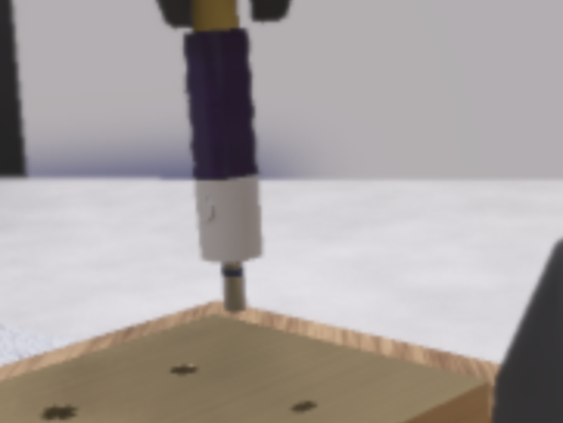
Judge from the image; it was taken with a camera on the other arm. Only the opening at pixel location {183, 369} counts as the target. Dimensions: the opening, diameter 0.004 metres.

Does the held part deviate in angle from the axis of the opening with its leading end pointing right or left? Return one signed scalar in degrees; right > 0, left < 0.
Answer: 1
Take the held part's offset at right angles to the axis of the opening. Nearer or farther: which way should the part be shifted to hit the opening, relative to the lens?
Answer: Nearer
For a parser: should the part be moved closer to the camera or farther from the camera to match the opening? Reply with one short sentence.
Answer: It should be moved closer to the camera.
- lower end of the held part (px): [235, 309]
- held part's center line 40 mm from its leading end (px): [217, 61]
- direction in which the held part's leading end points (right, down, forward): [0.09, 0.99, 0.12]
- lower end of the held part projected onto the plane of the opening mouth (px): [236, 330]
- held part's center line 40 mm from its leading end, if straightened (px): [222, 61]
